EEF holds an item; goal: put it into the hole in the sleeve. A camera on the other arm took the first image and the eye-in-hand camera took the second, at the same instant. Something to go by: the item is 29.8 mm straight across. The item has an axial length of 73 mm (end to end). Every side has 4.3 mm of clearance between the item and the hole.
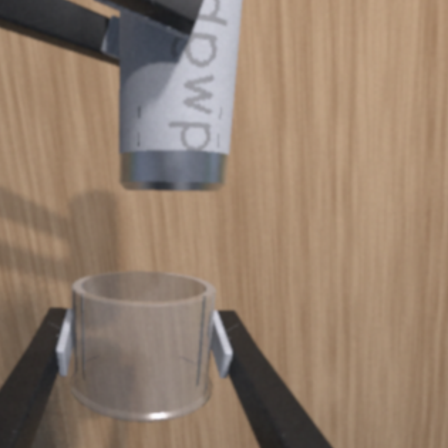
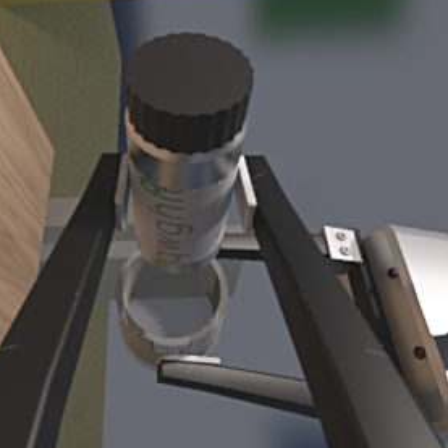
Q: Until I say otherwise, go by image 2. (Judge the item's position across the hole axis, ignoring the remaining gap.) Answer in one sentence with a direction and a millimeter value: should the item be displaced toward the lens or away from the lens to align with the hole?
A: It should be displaced 7 mm toward the lens.
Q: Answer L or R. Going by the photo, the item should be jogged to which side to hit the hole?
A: L
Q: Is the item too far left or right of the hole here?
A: right
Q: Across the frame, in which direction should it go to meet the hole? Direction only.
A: left
